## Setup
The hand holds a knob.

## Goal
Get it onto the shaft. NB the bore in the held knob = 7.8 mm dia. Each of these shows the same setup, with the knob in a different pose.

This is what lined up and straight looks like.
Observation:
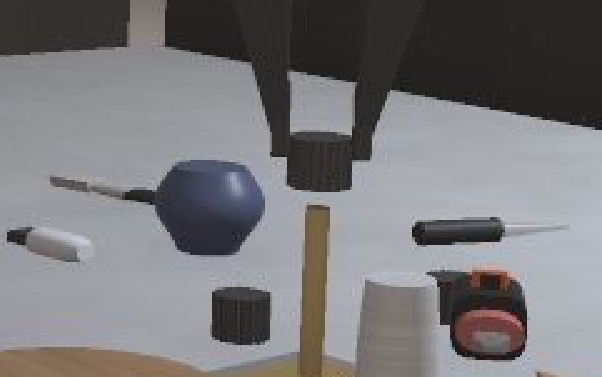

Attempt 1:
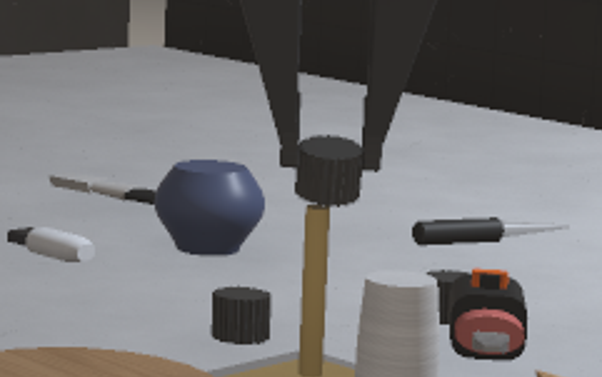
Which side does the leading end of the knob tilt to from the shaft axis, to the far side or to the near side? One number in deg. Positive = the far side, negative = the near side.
12
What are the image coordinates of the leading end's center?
(327, 193)
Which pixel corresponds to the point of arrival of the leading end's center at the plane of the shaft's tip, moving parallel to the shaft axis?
(326, 206)
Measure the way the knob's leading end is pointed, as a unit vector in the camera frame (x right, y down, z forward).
[-0.03, 0.93, 0.36]
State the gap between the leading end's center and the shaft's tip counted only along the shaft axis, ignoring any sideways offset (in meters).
0.0039 m

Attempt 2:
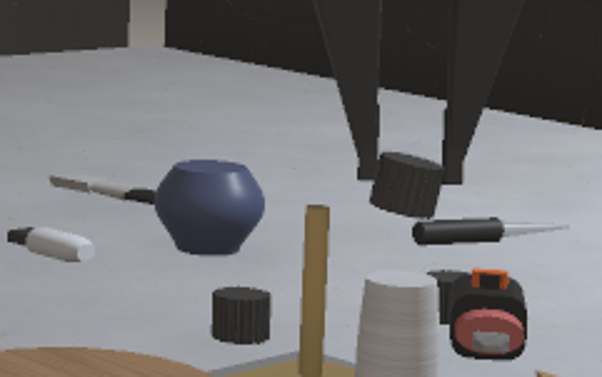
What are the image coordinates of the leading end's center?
(401, 209)
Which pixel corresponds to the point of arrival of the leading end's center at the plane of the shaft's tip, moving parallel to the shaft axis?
(400, 215)
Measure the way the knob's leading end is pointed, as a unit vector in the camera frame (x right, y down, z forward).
[-0.20, 0.97, 0.16]
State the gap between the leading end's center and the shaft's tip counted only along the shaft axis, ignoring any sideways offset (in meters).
0.0020 m
